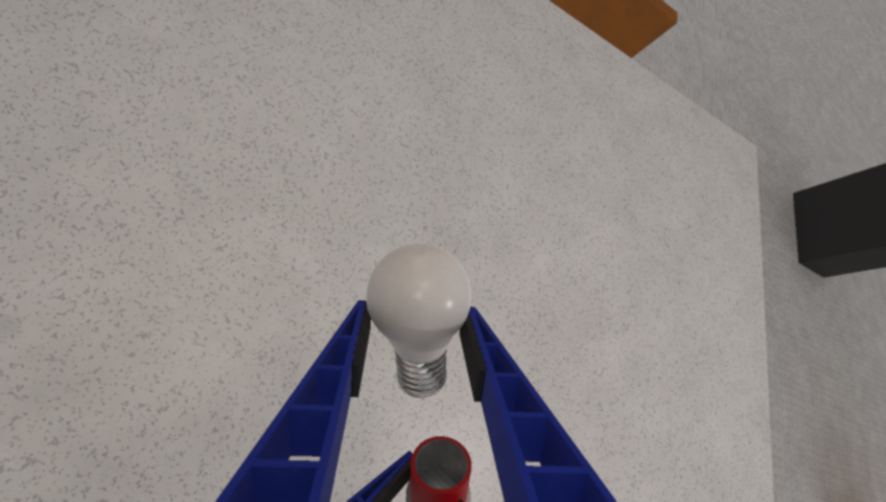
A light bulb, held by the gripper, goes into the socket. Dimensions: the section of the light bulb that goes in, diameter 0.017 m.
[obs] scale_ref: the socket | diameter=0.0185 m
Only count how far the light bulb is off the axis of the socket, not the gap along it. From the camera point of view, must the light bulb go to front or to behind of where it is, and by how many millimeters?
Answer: To front, 12 mm

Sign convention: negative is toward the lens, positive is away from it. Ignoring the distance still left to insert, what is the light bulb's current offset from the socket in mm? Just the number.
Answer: 12

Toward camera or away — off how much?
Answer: 12 mm away from the camera.

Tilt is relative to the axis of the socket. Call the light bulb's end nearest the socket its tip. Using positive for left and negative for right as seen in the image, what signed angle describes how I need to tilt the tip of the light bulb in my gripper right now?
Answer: 3°

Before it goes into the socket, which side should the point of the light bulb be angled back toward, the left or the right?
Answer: It should be angled back toward the left.

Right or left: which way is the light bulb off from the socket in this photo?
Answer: It's off to the left.

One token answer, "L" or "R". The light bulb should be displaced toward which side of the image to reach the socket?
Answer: R
